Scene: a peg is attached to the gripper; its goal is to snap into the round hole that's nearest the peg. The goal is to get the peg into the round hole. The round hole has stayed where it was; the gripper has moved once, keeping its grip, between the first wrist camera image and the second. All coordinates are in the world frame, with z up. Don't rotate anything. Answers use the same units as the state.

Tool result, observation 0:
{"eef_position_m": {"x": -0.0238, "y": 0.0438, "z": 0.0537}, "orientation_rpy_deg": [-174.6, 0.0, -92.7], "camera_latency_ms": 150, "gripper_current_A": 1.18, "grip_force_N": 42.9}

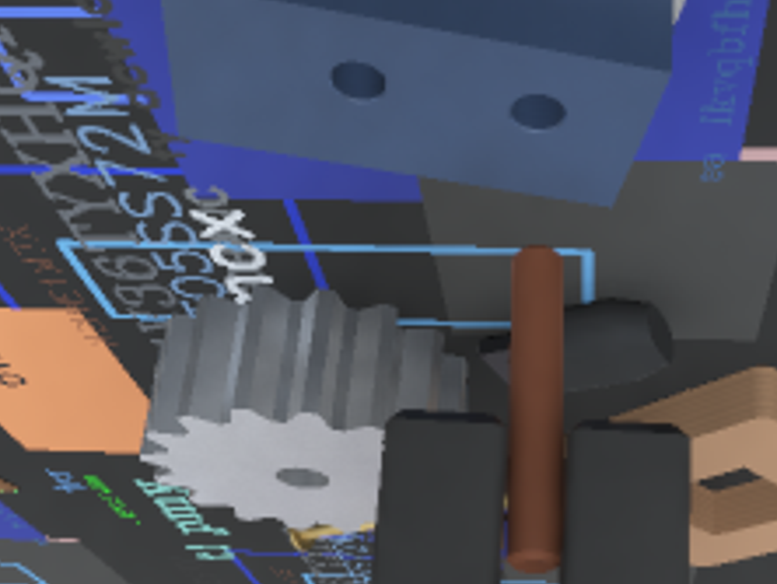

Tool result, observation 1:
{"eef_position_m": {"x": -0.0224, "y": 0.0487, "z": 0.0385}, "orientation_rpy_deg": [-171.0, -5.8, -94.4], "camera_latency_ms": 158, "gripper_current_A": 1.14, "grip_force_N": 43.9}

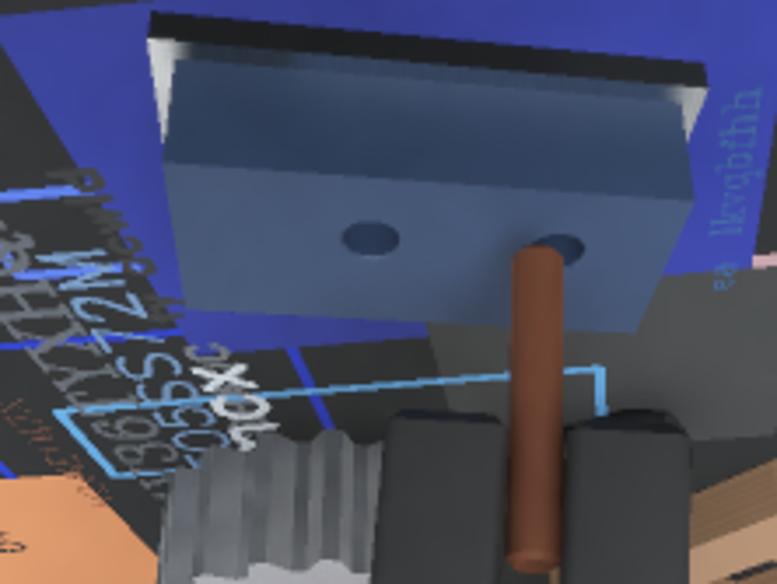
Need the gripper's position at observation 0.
{"x": -0.0238, "y": 0.0438, "z": 0.0537}
